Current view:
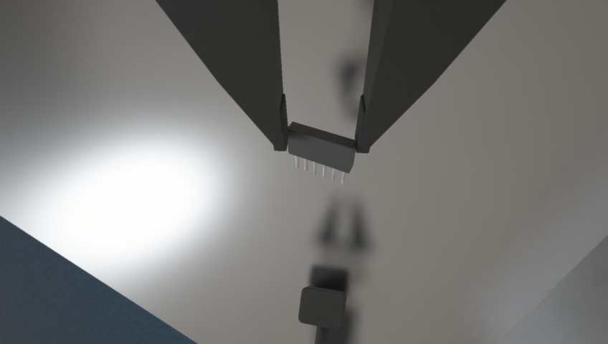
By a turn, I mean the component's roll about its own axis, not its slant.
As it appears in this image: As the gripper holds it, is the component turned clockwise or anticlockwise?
Clockwise
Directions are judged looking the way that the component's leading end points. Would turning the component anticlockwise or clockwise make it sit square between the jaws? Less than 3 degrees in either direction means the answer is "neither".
Anticlockwise
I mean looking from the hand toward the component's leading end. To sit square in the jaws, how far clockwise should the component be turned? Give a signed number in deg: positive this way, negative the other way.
-22
